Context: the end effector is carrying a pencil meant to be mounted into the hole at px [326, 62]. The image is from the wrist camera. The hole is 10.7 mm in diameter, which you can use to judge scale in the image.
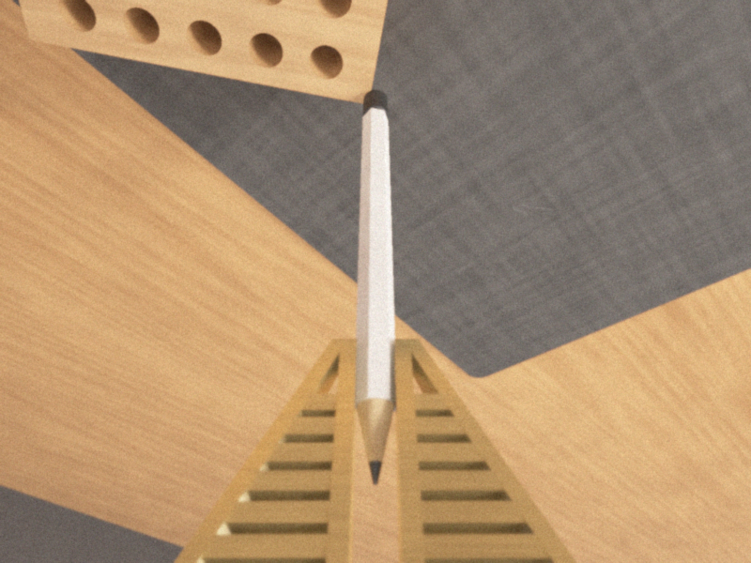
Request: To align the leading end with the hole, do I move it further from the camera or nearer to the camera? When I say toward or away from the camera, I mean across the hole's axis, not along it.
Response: nearer
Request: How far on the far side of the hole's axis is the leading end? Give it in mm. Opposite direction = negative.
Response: 8.2
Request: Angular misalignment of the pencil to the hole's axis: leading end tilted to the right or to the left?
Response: left
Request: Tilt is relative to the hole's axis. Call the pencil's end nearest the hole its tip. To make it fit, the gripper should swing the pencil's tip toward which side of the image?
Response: Right
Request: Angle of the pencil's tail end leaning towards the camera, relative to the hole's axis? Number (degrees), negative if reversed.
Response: 0
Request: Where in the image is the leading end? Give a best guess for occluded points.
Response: [375, 99]
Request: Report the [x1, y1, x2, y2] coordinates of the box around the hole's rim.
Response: [309, 45, 343, 79]
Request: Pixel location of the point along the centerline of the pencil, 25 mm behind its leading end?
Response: [375, 140]
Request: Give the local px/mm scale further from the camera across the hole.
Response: 3.2
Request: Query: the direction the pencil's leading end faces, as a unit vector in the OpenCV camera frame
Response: [0.00, -0.72, 0.70]
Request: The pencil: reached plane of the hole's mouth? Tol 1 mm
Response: yes
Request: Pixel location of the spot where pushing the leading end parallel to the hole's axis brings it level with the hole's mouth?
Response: [375, 98]
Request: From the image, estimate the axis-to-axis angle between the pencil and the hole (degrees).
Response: 3
